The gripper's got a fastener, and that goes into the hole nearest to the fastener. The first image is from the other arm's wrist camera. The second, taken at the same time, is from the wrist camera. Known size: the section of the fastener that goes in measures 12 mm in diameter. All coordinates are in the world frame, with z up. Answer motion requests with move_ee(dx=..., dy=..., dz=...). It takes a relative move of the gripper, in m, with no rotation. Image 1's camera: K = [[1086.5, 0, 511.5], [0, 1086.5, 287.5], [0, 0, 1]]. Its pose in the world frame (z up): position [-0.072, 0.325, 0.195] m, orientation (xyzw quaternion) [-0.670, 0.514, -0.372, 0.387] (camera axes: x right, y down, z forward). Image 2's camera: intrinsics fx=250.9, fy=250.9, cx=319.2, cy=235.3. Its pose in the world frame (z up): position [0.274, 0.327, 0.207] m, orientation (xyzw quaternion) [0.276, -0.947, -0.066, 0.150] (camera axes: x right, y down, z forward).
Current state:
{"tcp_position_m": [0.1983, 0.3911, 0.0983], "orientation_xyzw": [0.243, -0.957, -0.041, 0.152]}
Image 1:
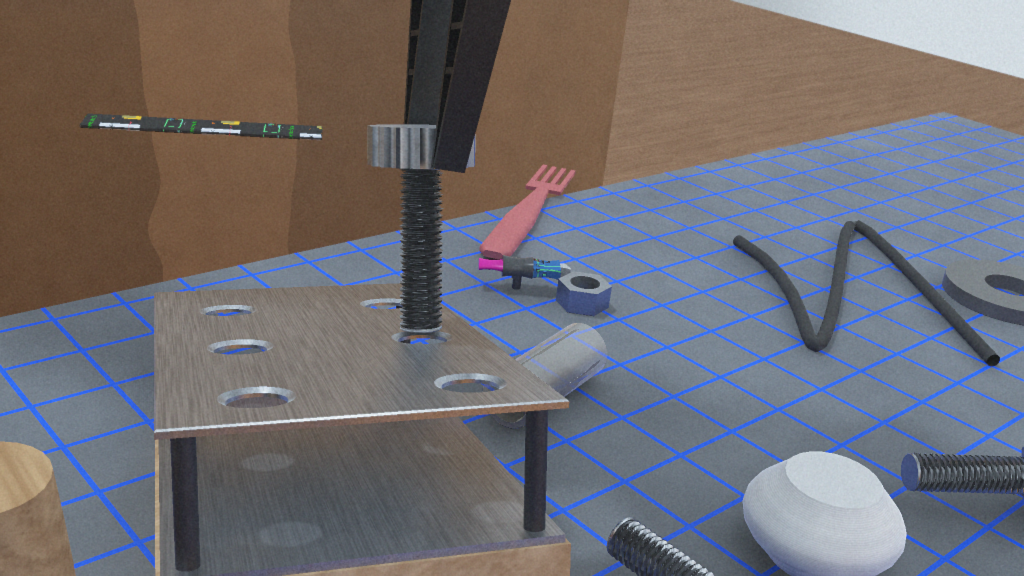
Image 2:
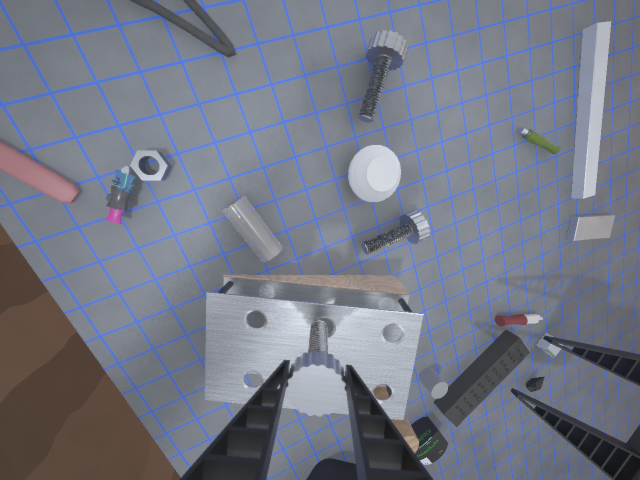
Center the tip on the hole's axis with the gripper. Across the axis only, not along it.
move_ee(dx=-0.0033, dy=-0.0012, dz=0.0010)
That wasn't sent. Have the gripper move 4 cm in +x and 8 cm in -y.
move_ee(dx=0.0400, dy=-0.0800, dz=0.0000)
